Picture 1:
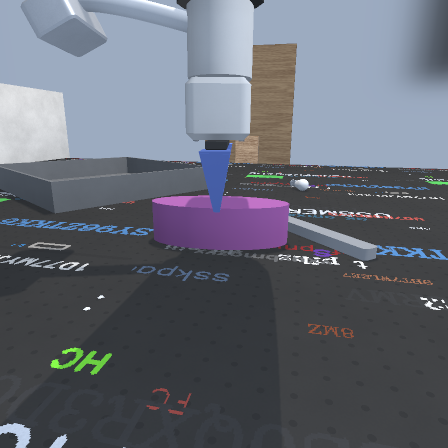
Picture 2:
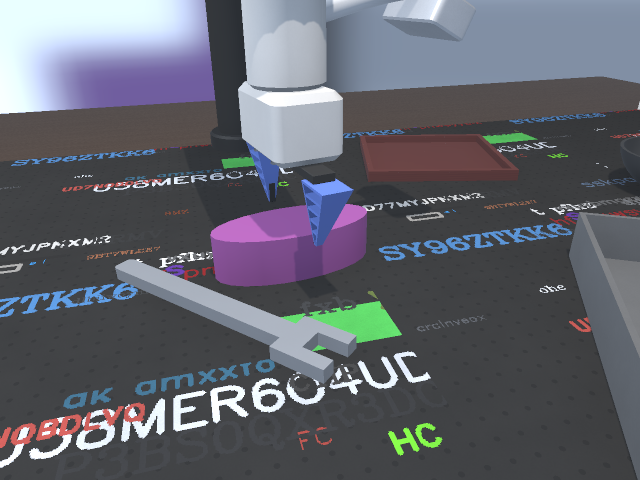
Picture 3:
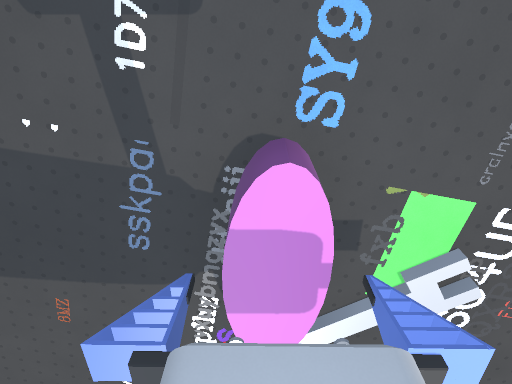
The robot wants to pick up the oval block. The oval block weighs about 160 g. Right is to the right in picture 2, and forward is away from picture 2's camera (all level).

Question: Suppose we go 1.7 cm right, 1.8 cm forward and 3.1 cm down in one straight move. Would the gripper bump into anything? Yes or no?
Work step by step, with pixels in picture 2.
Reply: Path of the gripper's tip: (293, 220) to (316, 246)
Height above the table: 3.6 cm to 0.5 cm
Nothing is in the way.
Answer: No
